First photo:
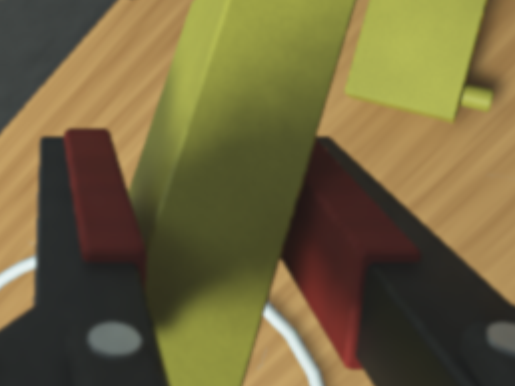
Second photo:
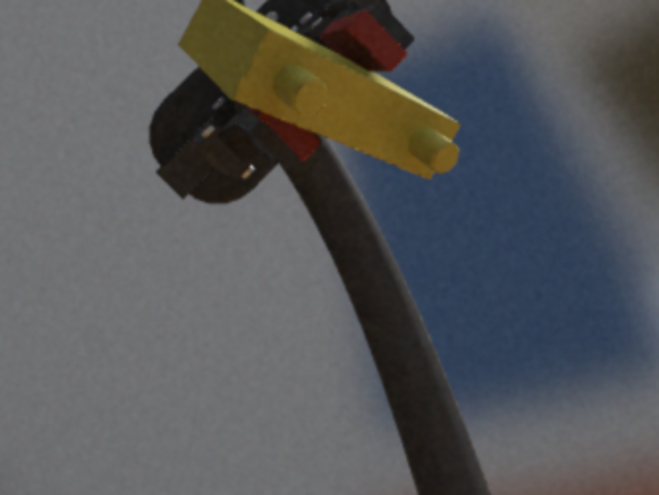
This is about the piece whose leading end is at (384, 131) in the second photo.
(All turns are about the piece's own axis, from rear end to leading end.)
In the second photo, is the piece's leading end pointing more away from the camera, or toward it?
Toward

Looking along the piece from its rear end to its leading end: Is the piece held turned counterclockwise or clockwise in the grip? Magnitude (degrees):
Clockwise, 20°

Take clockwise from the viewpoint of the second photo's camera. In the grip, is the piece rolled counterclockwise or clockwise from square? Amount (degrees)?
Counterclockwise, 20°

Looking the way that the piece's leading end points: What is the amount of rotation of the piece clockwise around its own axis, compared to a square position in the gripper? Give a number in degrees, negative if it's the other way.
20

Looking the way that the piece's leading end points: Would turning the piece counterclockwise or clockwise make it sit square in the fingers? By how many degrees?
Counterclockwise, 20°
